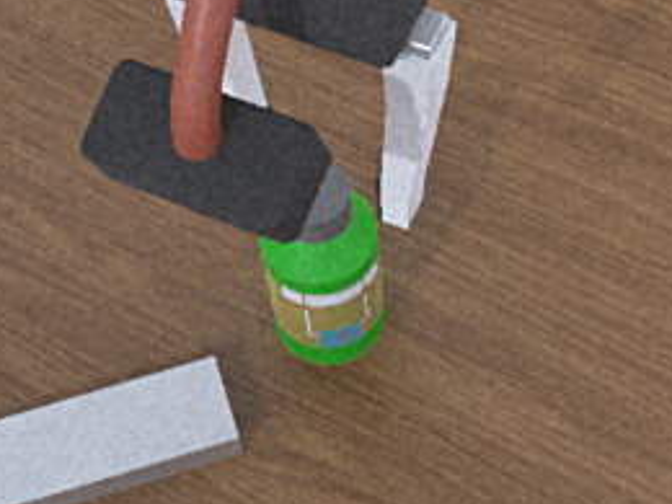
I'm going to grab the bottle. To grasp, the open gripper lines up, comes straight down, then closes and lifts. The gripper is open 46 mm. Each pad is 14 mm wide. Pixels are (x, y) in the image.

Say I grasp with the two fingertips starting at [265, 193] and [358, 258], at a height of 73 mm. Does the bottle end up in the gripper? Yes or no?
Yes
